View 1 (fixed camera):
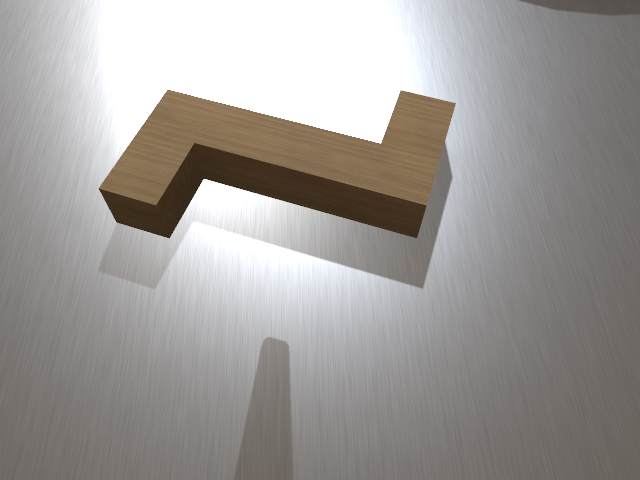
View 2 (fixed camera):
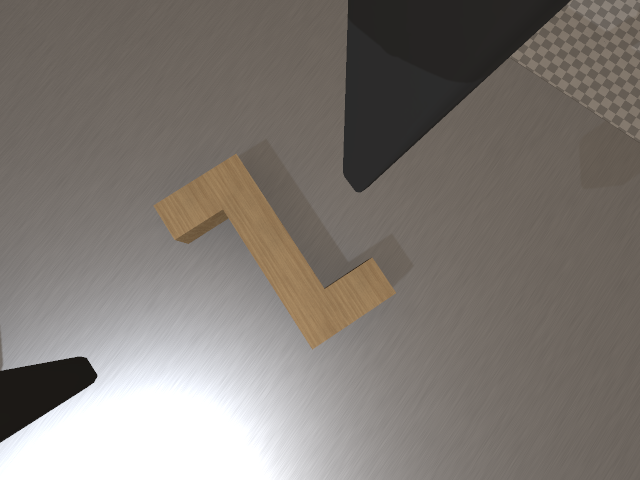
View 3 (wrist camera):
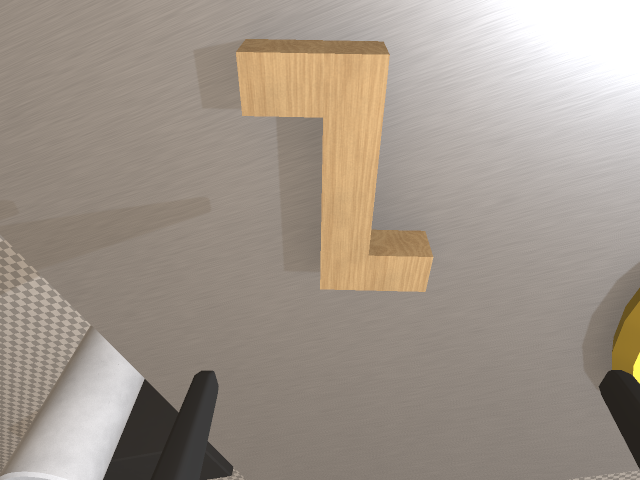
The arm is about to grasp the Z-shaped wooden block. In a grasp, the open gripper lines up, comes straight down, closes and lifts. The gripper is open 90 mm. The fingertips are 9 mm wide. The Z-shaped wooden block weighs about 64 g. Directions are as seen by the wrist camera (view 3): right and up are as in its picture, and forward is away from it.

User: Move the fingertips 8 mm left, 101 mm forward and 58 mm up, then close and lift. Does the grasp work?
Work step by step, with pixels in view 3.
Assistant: Open fingertips: (253, 188) and (441, 185)
Their height above the table: 14 mm
Way in: clear.
The fingers overlap it by 9 mm from their tips.
Width at the pads: 24 mm
Once gripped, the pads press on it head-on.
Weight: about 64 g
Center of mass: (347, 182), 1 mm horizontally from the middle of where it's gripped
The pads can hold that.
Answer: Yes

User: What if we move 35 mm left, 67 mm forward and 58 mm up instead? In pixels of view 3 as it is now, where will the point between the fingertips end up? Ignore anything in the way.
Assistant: (282, 176)

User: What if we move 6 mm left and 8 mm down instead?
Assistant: (379, 413)

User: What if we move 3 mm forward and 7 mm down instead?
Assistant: (406, 402)

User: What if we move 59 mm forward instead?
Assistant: (374, 326)

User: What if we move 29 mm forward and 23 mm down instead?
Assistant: (387, 423)

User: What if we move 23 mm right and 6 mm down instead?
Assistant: (503, 404)

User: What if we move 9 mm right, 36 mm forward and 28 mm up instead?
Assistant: (410, 253)

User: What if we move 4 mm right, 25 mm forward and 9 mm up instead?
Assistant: (403, 320)
